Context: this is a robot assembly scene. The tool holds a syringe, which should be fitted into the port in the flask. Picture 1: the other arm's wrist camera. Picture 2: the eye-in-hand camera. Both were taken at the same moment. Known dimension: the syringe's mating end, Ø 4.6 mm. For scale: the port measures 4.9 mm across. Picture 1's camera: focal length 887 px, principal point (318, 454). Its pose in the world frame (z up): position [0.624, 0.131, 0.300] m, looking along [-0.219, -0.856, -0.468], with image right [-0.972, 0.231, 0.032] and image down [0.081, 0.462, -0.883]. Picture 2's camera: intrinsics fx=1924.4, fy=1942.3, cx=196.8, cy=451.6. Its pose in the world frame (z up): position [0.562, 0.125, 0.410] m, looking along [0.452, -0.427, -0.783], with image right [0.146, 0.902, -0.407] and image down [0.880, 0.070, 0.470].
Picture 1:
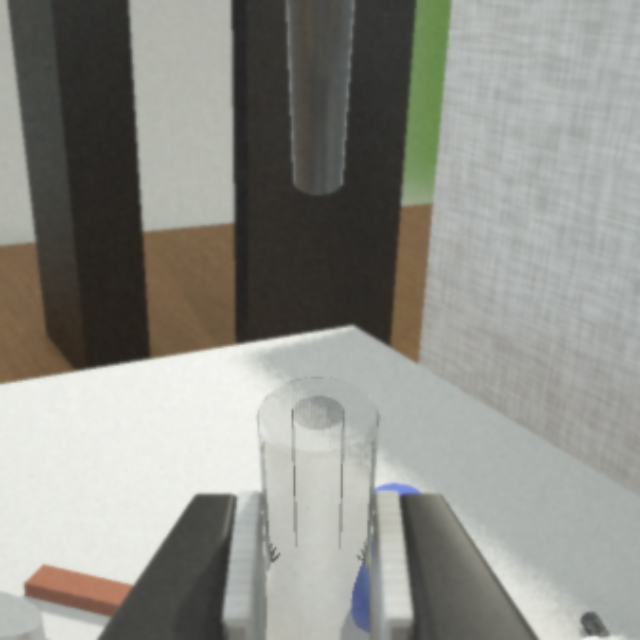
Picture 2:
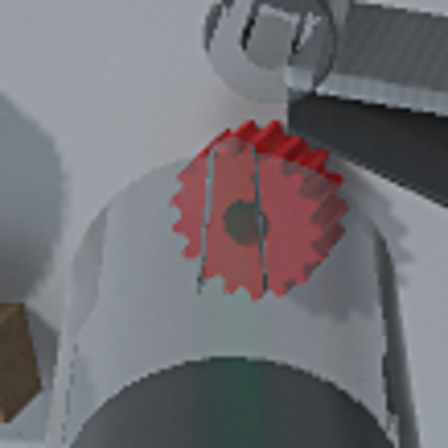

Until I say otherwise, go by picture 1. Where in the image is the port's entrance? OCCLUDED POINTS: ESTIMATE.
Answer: (318, 412)

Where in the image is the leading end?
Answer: (318, 180)

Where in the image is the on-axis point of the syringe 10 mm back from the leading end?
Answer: (319, 49)

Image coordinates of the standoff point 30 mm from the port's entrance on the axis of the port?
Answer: (318, 86)

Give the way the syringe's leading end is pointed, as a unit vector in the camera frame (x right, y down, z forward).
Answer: [-0.01, 0.63, 0.78]

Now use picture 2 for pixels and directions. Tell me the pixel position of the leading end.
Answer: (232, 160)

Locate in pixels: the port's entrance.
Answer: (269, 42)

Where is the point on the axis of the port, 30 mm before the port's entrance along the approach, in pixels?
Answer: (219, 202)

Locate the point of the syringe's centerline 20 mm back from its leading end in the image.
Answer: (232, 292)

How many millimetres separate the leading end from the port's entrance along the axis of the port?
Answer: 23.0 mm

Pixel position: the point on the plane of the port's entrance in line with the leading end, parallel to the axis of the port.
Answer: (269, 42)

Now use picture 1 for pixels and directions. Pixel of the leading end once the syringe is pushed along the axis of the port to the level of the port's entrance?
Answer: (318, 412)

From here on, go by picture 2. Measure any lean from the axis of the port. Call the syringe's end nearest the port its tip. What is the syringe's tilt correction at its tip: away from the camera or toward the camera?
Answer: The tip needs 2° toward the camera.

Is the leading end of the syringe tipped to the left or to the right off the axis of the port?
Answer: Left

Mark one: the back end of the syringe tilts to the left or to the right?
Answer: right
